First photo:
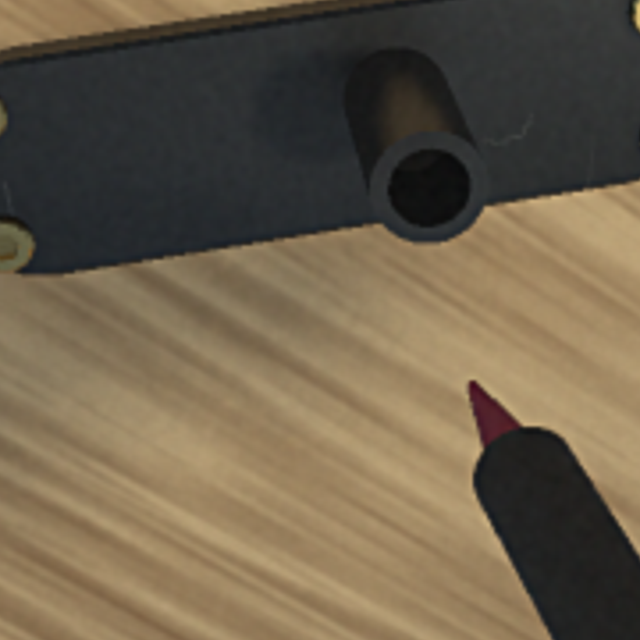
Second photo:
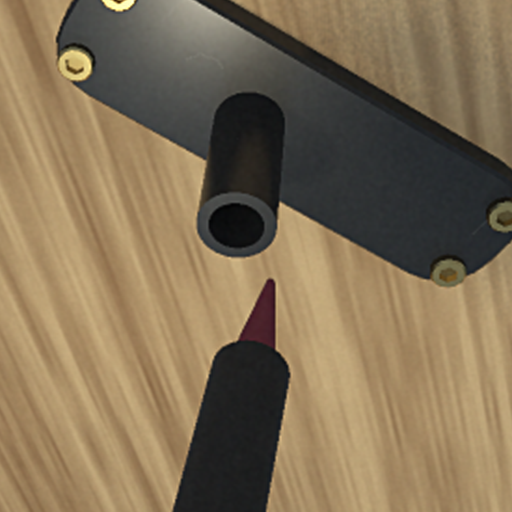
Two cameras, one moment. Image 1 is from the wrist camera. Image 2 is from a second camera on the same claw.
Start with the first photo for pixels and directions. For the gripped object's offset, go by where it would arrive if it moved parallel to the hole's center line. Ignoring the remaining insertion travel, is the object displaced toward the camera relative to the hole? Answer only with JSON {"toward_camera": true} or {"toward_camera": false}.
{"toward_camera": false}
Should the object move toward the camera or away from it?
toward
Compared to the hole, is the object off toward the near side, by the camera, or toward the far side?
Toward the far side, 11 mm.
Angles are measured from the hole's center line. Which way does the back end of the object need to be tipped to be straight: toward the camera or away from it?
The back end needs to be tipped toward the camera.
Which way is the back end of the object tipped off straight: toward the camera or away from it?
The back end is tipped away from the camera.
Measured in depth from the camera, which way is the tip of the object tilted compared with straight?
Toward the camera
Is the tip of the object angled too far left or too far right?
Too far left
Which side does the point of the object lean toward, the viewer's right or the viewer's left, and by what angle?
The viewer's left, 6°
